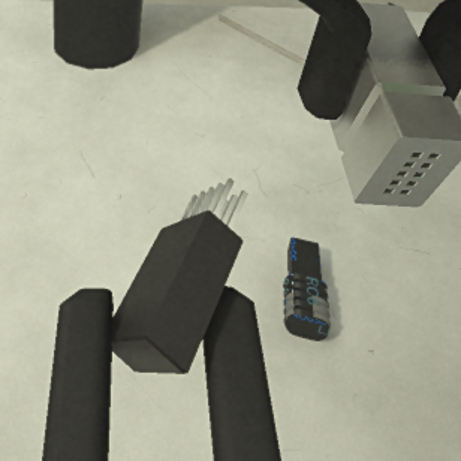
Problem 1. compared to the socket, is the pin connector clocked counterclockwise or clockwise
clockwise
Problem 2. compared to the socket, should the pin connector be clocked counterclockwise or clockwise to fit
counterclockwise
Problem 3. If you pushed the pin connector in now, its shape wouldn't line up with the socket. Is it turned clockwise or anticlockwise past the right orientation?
It's turned clockwise past it.
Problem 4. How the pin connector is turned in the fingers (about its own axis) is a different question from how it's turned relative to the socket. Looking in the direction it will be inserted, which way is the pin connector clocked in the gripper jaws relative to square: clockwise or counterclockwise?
Clockwise
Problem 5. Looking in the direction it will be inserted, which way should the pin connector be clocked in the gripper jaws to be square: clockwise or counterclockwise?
Counterclockwise
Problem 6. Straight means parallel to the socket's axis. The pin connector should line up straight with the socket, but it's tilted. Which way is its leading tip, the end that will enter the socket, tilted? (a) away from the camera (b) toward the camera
a
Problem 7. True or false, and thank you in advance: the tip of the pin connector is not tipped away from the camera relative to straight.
False
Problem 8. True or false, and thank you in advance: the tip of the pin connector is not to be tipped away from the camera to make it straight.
True
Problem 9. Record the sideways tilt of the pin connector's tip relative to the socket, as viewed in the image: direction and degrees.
Right, 28°
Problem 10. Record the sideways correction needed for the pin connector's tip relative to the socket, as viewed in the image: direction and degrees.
Left, 28°
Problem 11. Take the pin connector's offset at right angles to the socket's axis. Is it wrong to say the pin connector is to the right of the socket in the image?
Yes
